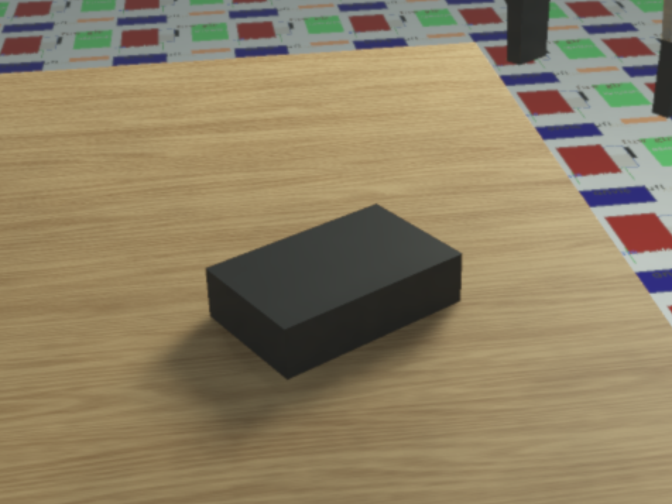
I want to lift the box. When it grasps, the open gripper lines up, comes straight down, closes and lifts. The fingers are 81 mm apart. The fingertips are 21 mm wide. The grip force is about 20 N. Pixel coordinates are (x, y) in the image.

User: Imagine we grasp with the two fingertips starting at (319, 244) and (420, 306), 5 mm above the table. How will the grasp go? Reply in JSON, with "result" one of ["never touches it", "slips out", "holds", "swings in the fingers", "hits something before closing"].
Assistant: {"result": "hits something before closing"}
